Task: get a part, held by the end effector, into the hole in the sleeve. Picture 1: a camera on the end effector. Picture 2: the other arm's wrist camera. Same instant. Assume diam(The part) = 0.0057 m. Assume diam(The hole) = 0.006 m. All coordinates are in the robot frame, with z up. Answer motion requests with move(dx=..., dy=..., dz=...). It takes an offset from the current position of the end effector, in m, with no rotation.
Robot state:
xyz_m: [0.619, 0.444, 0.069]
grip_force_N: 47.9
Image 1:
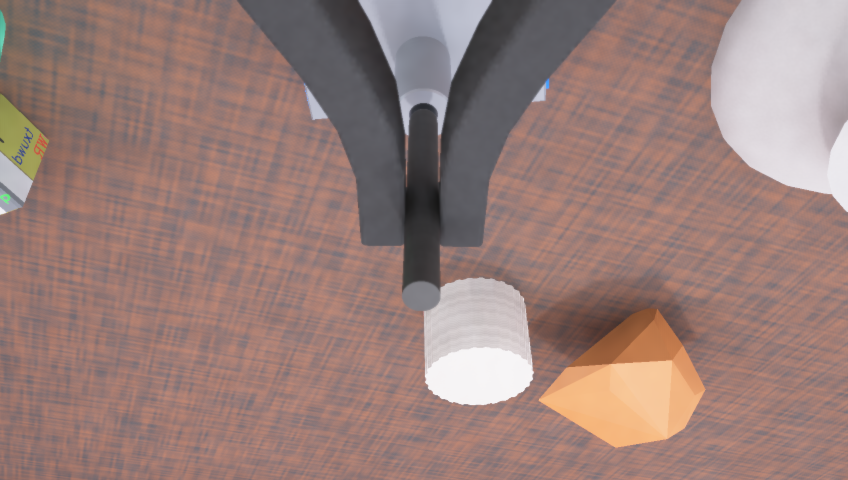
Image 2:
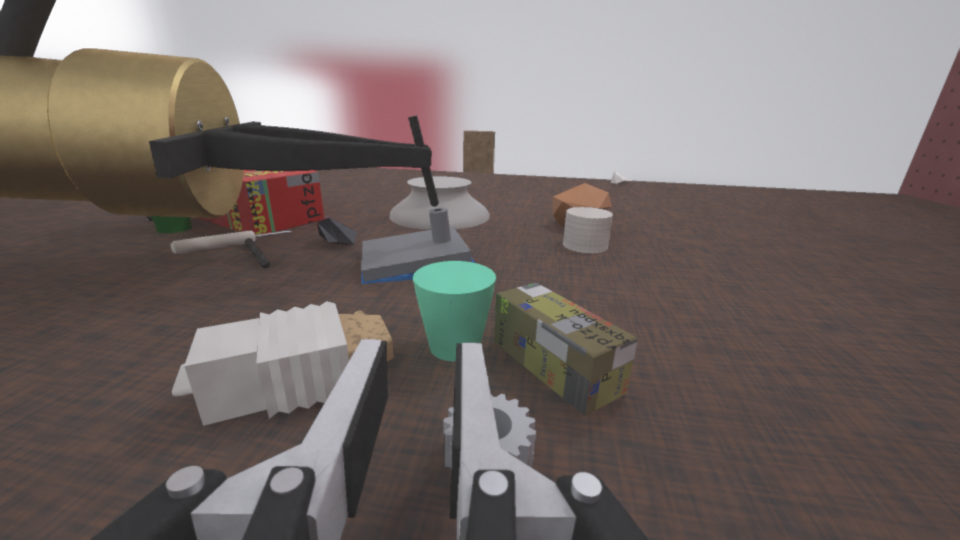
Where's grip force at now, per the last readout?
47.9 N

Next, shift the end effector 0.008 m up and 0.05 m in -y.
move(dx=0.000, dy=-0.050, dz=0.008)
